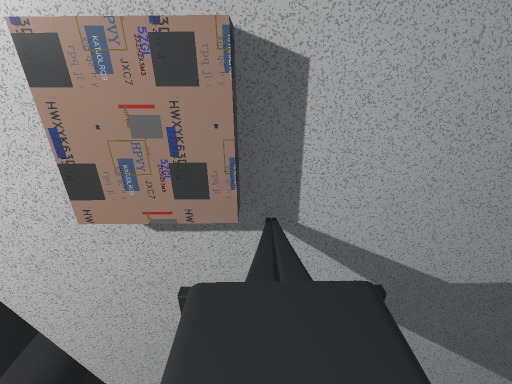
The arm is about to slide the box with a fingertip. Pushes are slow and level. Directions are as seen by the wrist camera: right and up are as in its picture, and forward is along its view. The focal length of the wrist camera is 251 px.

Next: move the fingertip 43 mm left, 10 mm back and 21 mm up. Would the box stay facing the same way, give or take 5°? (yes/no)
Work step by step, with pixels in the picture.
The push goes from (271, 221) to (205, 190).
In the picture, it goes mostly left.
The center of mass is at (150, 132). Projected to the push's height, it's at (155, 129).
The push's line passes below the center of mass.
Pushing left, below the center of mass, turns it clockwise.
Answer: no
